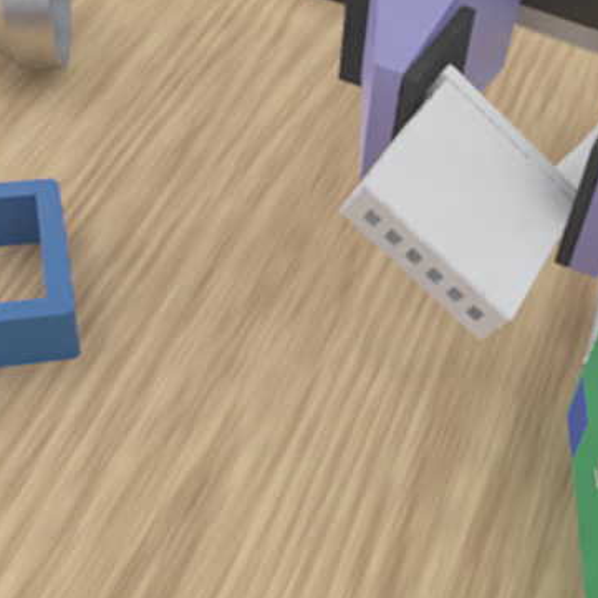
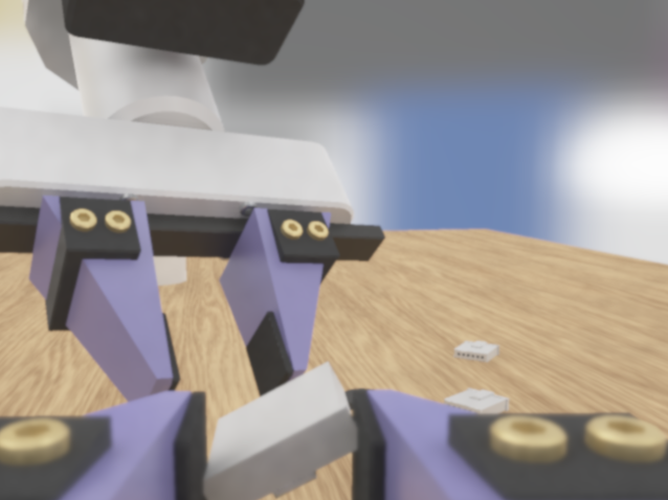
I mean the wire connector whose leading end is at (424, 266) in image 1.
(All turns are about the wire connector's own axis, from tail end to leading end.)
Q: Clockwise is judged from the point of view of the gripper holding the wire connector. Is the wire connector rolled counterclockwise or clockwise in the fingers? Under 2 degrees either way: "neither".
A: Counterclockwise
